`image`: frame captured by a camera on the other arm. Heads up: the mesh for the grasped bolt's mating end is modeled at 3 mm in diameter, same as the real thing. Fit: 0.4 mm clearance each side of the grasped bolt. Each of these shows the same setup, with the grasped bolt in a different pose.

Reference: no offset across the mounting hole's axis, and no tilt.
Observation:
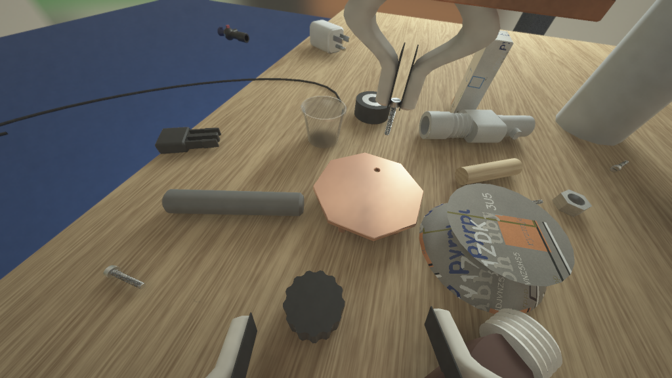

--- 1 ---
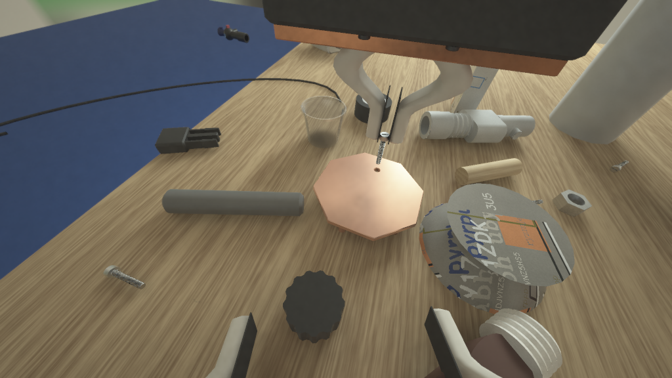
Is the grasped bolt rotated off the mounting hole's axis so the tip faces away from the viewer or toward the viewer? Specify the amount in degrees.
toward, 2 degrees

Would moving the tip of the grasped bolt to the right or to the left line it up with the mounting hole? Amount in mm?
right, 0.5 mm

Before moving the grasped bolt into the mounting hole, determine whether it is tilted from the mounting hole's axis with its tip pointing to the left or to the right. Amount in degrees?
right, 1 degree
